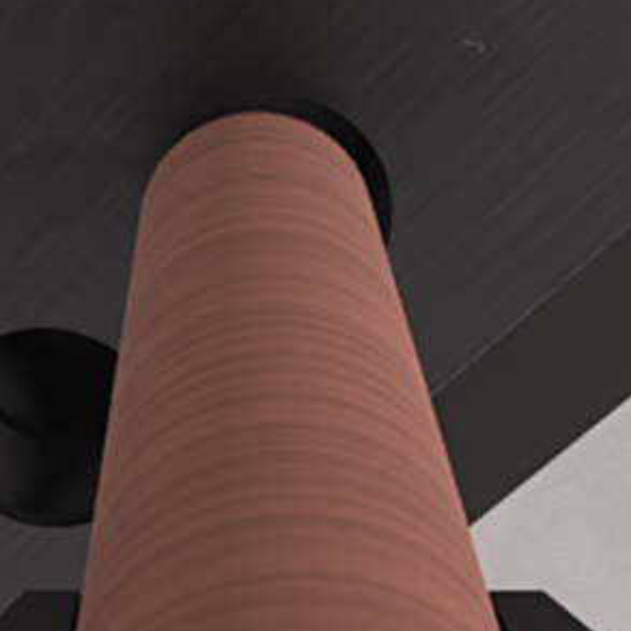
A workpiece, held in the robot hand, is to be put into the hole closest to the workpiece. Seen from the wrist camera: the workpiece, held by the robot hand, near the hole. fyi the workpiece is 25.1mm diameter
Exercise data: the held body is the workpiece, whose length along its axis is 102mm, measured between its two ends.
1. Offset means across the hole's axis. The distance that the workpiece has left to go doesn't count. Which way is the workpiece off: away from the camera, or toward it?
toward

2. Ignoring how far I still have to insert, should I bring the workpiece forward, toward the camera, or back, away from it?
I should bring it back.

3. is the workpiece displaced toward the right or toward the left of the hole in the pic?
toward the left

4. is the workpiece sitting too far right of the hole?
no
